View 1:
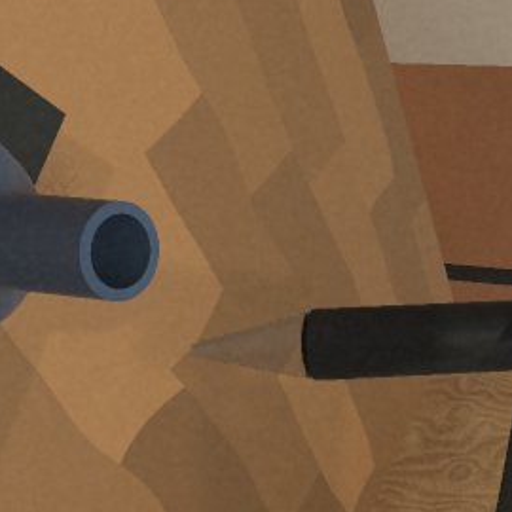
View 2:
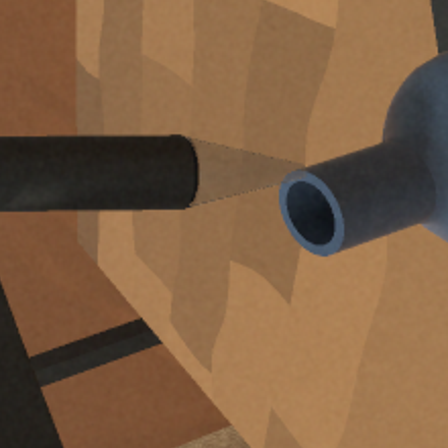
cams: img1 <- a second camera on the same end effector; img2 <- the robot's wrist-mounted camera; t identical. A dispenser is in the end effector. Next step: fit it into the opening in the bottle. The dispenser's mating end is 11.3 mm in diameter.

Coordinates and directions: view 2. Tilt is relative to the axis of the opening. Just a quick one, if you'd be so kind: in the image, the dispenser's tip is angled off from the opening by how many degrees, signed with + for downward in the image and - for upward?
+17.1°
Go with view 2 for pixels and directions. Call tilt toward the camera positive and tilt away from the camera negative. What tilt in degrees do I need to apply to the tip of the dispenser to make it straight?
-8.2°
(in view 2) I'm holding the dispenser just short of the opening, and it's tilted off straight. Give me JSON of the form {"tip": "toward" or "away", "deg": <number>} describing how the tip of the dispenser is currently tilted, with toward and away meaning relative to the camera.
{"tip": "toward", "deg": 8.2}
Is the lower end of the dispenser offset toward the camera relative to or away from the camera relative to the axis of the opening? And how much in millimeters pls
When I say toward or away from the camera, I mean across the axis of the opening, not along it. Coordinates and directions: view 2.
15.1 mm toward
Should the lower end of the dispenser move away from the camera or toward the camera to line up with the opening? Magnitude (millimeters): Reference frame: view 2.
15.1 mm away
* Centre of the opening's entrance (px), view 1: (121, 251)
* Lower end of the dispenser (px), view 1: (193, 350)
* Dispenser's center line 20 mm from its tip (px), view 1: (316, 344)
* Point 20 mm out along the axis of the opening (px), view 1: (232, 262)
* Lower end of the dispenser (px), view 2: (303, 171)
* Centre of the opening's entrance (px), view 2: (309, 213)
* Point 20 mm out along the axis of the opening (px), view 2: (214, 245)
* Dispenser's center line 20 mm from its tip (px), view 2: (179, 172)
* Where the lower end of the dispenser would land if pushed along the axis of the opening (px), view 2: (348, 156)
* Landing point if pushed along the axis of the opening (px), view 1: (147, 344)
